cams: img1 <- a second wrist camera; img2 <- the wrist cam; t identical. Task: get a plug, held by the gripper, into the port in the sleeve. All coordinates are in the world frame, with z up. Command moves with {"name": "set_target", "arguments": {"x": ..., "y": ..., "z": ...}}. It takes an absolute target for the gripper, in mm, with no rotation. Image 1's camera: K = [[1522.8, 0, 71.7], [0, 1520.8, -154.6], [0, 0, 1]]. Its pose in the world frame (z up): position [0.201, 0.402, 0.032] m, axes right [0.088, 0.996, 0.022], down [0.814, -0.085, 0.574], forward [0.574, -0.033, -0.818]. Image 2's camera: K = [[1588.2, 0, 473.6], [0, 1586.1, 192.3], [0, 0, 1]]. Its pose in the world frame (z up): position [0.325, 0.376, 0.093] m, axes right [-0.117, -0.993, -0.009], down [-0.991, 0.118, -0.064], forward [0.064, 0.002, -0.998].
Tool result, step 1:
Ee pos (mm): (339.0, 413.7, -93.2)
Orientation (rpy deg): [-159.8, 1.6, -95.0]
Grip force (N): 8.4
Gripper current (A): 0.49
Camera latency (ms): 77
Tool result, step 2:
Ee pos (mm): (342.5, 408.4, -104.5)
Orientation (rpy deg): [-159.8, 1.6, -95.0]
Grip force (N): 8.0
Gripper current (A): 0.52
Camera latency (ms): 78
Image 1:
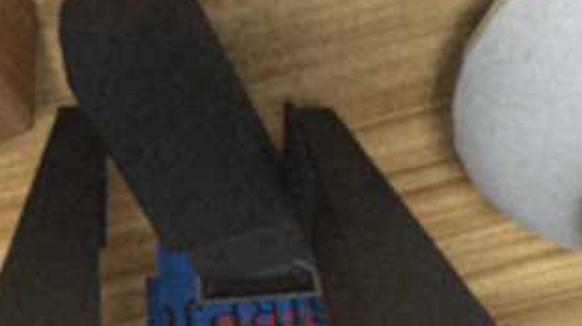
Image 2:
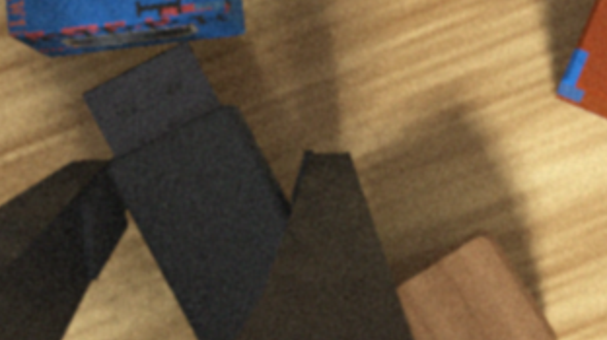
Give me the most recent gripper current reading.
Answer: 0.52 A
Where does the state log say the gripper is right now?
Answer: (342.5, 408.4, -104.5)
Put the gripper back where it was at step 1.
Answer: {"name": "set_target", "arguments": {"x": 339.0, "y": 413.7, "z": -93.2}}
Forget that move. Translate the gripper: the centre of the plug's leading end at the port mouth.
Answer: {"name": "set_target", "arguments": {"x": 346.3, "y": 408.5, "z": -104.5}}
